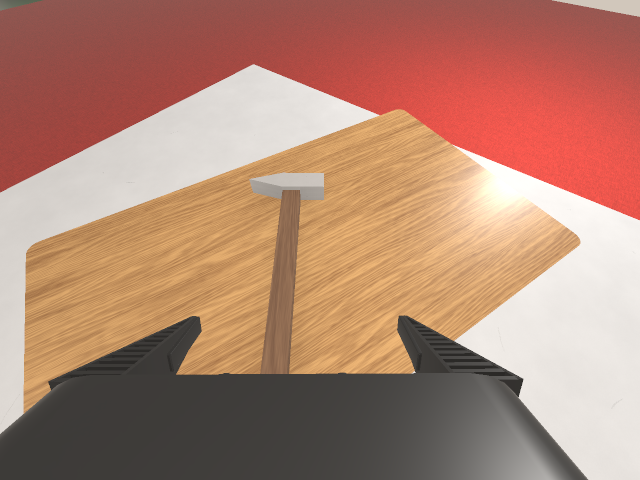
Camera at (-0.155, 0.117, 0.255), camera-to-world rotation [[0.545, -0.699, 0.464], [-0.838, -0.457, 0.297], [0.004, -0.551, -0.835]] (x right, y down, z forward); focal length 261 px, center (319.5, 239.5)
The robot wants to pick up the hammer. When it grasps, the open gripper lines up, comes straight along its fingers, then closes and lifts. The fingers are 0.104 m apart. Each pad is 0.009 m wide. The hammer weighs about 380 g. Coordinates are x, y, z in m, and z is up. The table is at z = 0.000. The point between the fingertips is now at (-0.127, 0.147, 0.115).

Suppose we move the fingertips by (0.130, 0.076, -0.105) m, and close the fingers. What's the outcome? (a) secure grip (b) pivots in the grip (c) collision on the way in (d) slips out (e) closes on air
b
